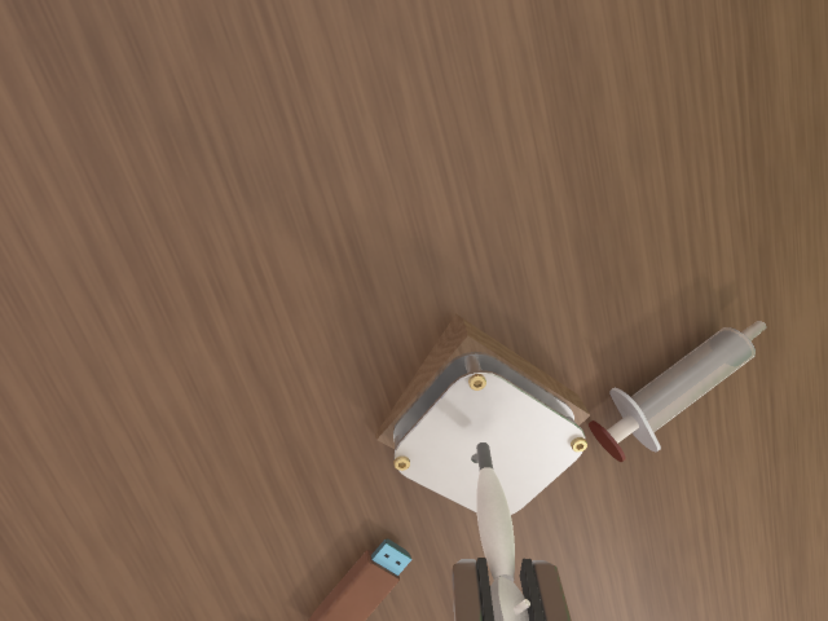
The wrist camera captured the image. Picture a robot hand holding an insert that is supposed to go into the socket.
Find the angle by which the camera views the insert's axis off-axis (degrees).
42°

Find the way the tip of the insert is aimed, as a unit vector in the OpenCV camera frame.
[0.01, -0.46, 0.89]

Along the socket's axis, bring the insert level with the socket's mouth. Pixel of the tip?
[480, 435]

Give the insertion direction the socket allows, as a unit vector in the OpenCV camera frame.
[-0.05, -0.46, 0.89]

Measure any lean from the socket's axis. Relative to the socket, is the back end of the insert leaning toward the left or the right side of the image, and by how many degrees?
Toward the left side, 4 degrees

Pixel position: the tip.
[482, 447]

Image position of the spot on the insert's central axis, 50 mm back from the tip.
[505, 590]

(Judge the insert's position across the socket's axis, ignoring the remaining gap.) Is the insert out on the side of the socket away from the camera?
No

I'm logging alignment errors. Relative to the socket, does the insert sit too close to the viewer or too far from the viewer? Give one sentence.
It sits too close to the viewer.

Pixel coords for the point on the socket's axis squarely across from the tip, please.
[480, 469]

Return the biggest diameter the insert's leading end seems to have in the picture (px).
13 px

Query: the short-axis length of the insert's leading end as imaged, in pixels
10 px

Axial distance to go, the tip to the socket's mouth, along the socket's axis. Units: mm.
5.6 mm

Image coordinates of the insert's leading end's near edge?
[481, 442]

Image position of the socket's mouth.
[477, 458]
